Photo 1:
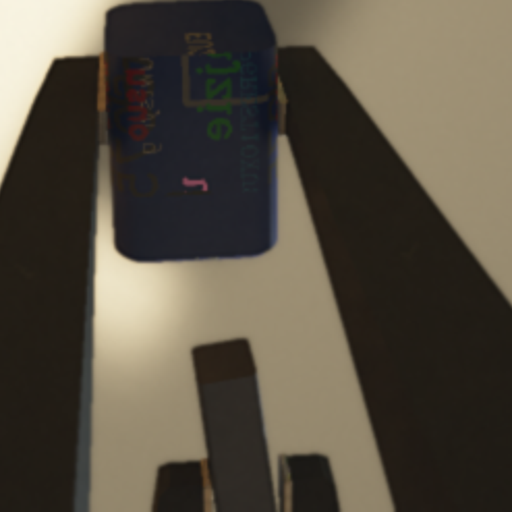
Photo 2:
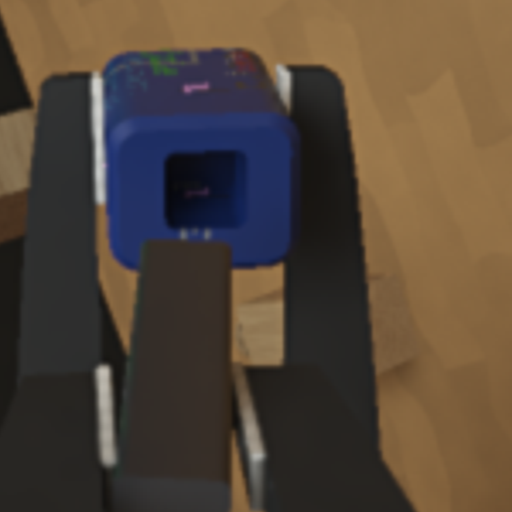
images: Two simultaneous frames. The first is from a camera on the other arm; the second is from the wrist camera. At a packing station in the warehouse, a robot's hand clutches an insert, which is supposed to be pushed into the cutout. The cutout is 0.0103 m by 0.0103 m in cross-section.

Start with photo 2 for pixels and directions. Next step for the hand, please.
Swing the insert's tail end 7° right and 5° toward the camera, pivoting on its tip. Shift the insert 4.5 mm right. Then guide it straight in.
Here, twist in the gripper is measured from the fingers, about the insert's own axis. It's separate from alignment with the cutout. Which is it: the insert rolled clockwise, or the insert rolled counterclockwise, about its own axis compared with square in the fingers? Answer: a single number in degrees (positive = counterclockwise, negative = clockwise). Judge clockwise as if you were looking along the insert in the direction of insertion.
-2
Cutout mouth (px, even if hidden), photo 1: (191, 220)
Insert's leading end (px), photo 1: (223, 360)
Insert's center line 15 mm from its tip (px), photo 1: (235, 445)
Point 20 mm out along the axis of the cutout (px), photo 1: (194, 332)
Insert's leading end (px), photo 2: (185, 279)
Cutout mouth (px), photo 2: (206, 190)
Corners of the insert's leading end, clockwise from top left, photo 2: (140, 237), (233, 241), (229, 320), (139, 316)
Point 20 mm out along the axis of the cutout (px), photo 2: (222, 253)
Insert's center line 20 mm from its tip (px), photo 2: (179, 387)
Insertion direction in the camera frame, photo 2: [-0.05, -0.31, 0.95]
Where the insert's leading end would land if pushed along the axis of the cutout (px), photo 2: (170, 197)
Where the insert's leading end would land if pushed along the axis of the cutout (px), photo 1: (220, 221)
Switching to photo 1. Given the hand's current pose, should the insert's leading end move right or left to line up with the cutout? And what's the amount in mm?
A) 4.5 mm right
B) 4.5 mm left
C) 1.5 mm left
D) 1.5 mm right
B
